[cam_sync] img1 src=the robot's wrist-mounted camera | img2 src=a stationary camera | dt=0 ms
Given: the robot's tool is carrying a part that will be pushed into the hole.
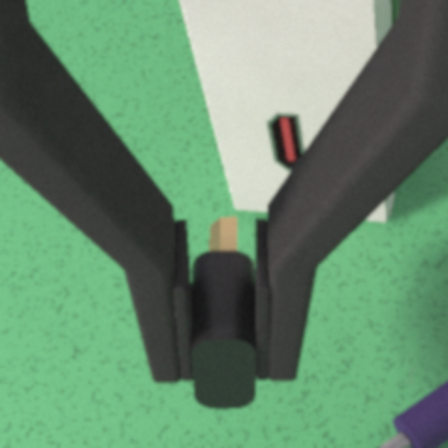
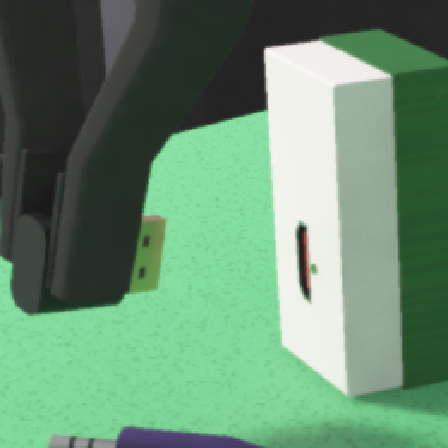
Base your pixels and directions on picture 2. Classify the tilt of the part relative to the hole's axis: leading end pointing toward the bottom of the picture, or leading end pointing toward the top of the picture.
Down
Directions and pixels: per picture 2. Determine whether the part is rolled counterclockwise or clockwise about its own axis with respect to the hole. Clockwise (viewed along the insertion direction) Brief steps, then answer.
Across its leading end, its midline runs from (151, 285) to (161, 215)
Matched to the hole, that would run from (154, 287) to (158, 213)
So it's rolled about 8° clockwise
So: Clockwise
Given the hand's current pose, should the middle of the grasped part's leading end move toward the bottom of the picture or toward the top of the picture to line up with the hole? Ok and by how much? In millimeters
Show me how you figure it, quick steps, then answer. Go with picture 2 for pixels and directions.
Leading end at (156, 250), hole at (303, 260)
Gap along the axis ≈ 27.3 mm
Pushed straight in, it lands at (292, 227)
Its miss has a component of 35.1 px toward the top of the picture
Scale that way ≈ 5.31 px/mm
Offset = 35.1 / 5.31 = 6.6 mm
So: 6.6 mm down
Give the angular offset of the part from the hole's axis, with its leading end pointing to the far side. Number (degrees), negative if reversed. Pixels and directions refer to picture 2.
+17
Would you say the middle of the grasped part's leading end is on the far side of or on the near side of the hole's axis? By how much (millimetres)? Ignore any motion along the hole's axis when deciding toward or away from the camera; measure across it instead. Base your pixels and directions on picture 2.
2.5 mm to the far side
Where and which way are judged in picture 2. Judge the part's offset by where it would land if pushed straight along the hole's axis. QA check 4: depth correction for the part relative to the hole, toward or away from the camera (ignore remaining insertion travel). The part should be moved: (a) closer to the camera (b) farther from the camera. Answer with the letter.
a
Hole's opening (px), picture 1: (287, 143)
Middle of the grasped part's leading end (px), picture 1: (223, 246)
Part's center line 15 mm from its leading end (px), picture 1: (224, 314)
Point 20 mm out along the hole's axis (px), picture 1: (263, 232)
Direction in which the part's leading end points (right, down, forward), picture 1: [-0.01, -0.83, 0.56]
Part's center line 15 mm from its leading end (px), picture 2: (87, 258)
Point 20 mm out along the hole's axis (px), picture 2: (204, 278)
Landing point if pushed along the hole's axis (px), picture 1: (258, 121)
